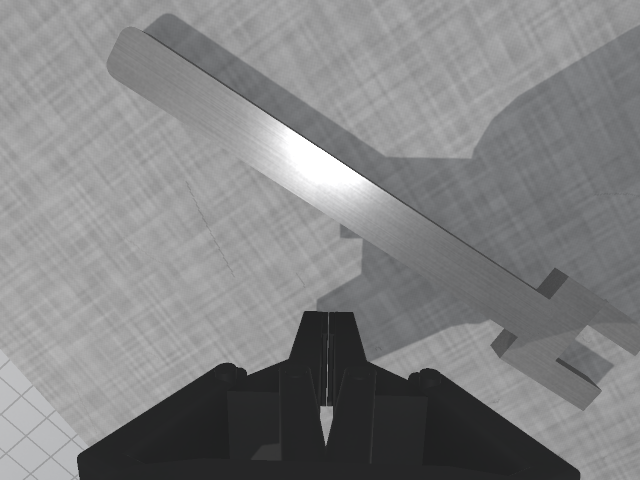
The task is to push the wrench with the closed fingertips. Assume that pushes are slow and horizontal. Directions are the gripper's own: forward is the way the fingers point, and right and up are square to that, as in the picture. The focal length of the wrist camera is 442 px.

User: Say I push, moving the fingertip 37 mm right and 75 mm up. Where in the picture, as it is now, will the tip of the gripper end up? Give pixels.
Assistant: [477, 85]

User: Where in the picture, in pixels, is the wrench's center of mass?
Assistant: [406, 234]

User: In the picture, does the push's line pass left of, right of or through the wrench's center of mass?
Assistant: Left of it

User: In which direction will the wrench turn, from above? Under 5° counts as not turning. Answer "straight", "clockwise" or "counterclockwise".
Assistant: clockwise
